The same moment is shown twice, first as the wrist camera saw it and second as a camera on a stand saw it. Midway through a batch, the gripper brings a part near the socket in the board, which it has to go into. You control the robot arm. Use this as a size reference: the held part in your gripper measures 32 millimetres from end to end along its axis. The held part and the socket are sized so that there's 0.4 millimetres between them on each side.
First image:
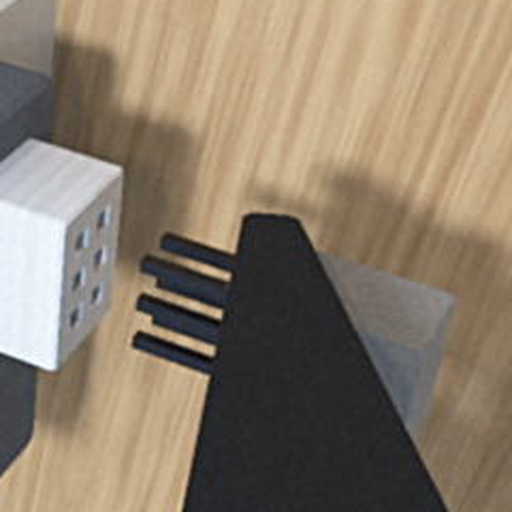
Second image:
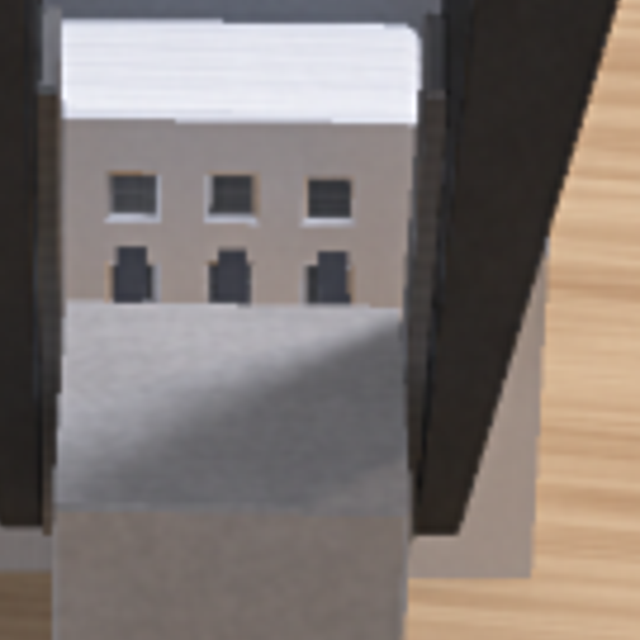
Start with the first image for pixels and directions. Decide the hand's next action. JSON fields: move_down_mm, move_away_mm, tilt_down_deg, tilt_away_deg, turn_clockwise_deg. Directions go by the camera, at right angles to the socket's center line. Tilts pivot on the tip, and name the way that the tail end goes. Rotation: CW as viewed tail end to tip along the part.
{"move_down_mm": 0.1, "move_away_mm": -0.1, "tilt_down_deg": 0, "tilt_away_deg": 0, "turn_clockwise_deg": 0}
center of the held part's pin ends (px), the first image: (148, 289)
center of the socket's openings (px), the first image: (89, 270)
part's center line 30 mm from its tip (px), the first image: (409, 380)
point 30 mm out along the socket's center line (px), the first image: (344, 358)
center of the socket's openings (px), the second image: (230, 242)
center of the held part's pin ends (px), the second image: (231, 307)
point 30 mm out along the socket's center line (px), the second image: (231, 518)
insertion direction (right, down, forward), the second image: [0.03, -0.48, 0.88]
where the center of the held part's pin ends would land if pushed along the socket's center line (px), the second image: (230, 245)
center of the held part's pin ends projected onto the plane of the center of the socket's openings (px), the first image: (90, 269)
